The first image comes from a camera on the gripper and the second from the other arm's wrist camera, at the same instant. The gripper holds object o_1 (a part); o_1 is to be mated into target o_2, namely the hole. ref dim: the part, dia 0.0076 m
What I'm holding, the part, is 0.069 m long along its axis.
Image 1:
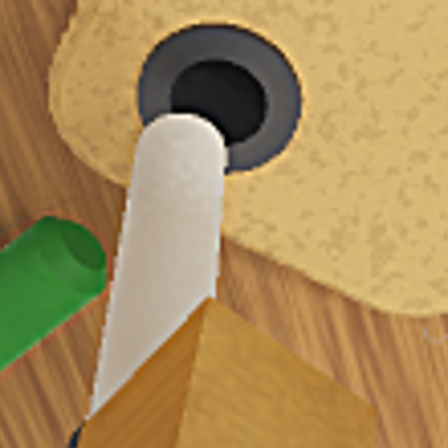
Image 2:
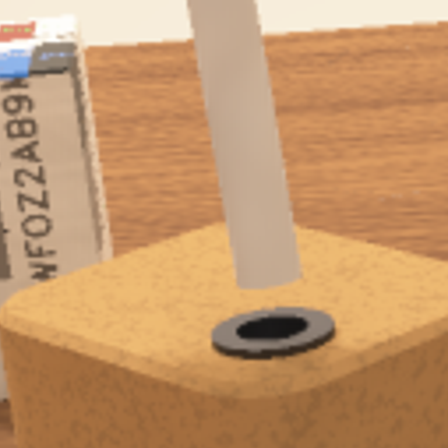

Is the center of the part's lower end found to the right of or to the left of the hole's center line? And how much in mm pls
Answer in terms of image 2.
right, 0.4 mm
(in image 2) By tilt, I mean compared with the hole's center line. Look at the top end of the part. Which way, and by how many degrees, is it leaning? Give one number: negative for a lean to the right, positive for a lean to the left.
+3°
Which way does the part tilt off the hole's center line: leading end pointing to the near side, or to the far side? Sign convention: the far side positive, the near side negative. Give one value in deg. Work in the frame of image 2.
-6
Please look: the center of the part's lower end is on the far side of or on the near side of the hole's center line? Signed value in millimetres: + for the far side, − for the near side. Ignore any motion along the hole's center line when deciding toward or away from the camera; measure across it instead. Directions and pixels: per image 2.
-2.9
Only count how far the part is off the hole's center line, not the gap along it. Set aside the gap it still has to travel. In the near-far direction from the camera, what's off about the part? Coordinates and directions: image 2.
It's too near the camera.
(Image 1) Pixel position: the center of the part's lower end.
(181, 154)
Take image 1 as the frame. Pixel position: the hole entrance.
(218, 103)
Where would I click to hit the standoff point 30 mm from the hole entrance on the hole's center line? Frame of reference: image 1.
(172, 294)
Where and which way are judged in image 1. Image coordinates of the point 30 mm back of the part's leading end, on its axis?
(159, 331)
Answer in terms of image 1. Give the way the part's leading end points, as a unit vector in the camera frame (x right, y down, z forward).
[-0.08, -0.49, 0.87]
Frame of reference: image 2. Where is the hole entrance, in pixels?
(272, 328)
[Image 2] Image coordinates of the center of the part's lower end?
(270, 280)
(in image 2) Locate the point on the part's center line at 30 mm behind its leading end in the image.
(224, 19)
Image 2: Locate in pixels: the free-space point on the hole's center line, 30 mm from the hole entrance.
(242, 76)
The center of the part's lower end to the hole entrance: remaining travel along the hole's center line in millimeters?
6.7 mm
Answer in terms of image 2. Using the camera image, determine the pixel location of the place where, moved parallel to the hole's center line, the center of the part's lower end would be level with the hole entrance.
(276, 335)
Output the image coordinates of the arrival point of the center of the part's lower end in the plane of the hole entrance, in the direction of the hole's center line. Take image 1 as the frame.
(191, 116)
